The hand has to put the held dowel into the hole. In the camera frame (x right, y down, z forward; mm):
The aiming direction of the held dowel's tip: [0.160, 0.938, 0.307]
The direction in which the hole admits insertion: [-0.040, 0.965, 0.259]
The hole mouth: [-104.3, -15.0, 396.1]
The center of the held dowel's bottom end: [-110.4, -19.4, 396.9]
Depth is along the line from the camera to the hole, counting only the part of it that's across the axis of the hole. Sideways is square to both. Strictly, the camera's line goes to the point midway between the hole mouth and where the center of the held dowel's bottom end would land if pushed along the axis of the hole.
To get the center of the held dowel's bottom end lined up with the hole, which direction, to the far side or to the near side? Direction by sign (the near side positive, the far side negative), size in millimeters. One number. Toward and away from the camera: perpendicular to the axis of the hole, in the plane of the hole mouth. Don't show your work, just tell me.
+3

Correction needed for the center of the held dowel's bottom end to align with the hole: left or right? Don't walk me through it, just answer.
Right

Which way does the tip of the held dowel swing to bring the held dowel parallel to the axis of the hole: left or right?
Left
